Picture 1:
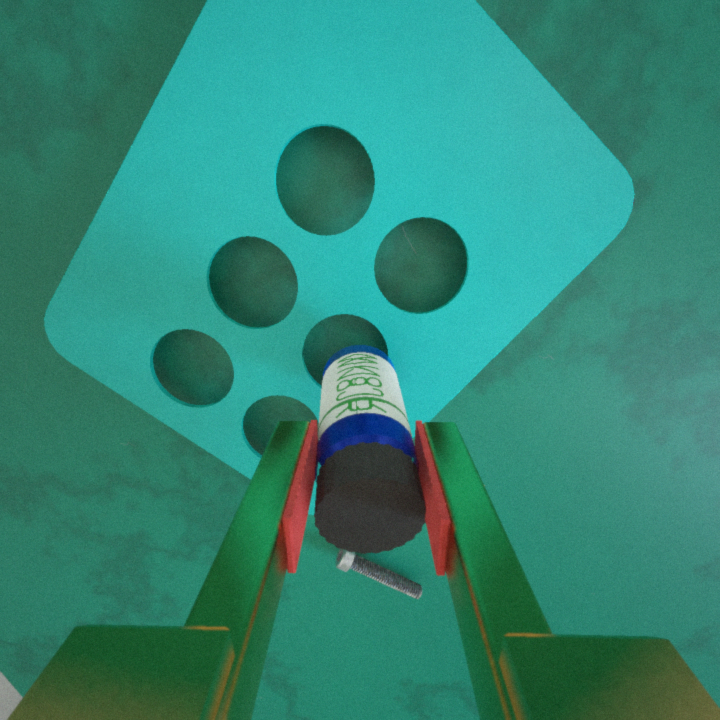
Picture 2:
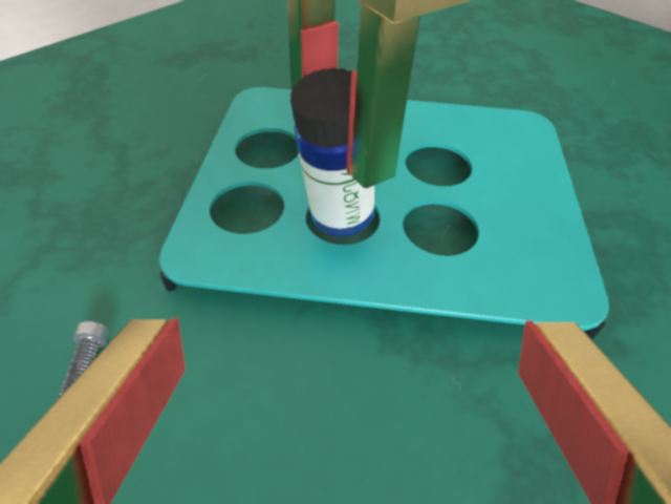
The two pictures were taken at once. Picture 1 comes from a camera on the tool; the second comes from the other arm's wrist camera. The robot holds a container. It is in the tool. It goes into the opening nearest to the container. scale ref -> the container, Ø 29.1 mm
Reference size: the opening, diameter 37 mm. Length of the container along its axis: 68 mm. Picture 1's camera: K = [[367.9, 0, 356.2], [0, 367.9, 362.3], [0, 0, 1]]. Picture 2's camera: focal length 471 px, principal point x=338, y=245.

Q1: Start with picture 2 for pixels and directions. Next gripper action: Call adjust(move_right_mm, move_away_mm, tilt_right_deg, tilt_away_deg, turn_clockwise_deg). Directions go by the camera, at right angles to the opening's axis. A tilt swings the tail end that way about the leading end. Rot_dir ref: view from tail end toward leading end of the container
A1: adjust(0.0, 7.6, 6, 8, 0)
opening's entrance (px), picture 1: x=345, y=356
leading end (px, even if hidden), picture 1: x=359, y=374
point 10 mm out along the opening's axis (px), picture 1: x=343, y=364
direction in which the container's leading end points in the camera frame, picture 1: [-0.04, -0.49, 0.87]
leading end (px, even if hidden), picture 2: x=343, y=212
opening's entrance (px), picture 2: x=342, y=216
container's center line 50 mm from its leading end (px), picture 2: x=334, y=132
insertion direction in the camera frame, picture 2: [-0.03, 0.65, 0.76]
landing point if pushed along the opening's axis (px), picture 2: x=342, y=227
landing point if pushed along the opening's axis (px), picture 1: x=359, y=366

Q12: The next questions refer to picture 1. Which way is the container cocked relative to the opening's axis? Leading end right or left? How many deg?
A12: left, 4°

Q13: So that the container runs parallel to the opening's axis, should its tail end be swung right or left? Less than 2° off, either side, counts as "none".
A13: left

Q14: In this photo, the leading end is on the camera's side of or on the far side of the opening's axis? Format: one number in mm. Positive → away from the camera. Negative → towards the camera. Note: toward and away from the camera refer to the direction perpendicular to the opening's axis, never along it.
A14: +3.6

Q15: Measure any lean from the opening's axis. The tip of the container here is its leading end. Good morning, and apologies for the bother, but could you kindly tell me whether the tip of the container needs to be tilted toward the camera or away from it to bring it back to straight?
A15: Away
